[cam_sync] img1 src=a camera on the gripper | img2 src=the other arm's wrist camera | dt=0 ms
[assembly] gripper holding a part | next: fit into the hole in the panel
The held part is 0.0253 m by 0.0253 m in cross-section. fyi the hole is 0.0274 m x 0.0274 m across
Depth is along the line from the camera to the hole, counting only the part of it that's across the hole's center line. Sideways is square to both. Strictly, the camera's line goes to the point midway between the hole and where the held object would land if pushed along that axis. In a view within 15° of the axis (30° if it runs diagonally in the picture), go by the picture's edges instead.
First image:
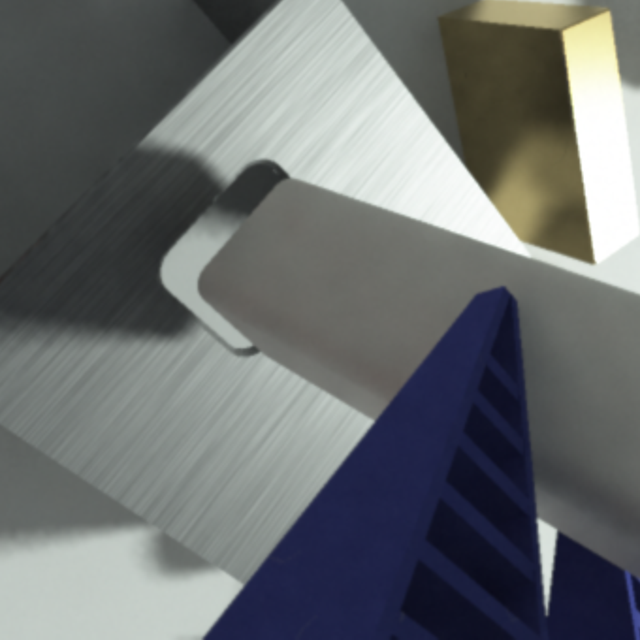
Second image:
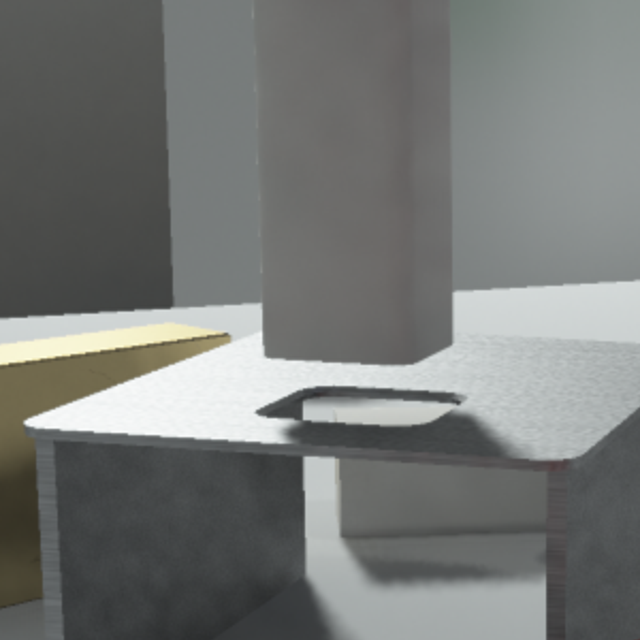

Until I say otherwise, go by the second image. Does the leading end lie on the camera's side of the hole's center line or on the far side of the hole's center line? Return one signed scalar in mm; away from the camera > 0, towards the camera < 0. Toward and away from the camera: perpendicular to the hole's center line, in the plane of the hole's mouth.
0.4

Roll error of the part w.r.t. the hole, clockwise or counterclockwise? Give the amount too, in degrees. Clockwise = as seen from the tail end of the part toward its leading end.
0.0°

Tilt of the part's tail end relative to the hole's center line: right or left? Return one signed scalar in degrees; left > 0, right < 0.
0.1

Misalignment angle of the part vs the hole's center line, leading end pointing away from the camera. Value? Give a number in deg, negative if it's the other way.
0.1

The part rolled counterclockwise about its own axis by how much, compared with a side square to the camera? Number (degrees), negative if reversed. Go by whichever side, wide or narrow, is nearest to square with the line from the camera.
-20.3

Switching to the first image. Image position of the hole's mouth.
[255, 258]

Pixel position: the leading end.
[285, 269]

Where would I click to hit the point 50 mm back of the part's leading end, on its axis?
[477, 358]

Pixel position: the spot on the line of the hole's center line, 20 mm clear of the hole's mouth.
[317, 287]

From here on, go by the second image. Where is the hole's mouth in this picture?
[363, 404]

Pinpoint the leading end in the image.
[360, 349]

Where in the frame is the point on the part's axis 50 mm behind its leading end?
[354, 36]

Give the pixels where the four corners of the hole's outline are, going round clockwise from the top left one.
[250, 415], [315, 385], [470, 394], [417, 426]

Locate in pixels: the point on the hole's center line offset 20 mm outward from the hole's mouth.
[362, 283]

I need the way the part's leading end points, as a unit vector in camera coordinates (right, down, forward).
[-0.03, 0.97, 0.22]

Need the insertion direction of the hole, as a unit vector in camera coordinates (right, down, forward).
[-0.03, 0.97, 0.22]

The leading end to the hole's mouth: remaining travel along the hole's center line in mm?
9.1 mm

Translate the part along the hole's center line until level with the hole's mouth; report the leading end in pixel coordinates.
[361, 404]

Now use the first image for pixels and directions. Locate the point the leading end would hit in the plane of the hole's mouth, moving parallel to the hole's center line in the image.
[258, 256]

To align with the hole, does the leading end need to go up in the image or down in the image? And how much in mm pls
down, 0.4 mm
